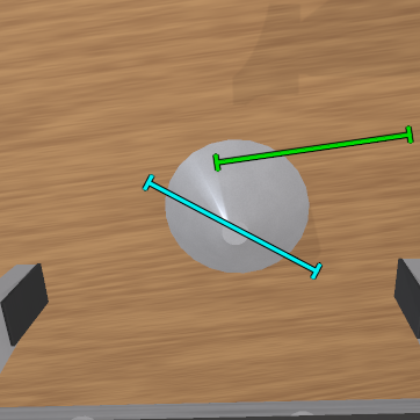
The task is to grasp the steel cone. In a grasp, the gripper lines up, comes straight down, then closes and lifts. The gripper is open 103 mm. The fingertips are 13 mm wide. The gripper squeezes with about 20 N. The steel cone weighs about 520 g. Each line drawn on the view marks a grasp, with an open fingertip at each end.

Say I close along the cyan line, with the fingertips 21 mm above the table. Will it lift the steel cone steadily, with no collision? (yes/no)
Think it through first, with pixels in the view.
Open fingertips: (148, 182) and (316, 271)
Way in: clear.
The fingers overlap it by 10 mm from their tips.
They meet a corner or a slope.
That's too steep for friction to hold.
Answer: no
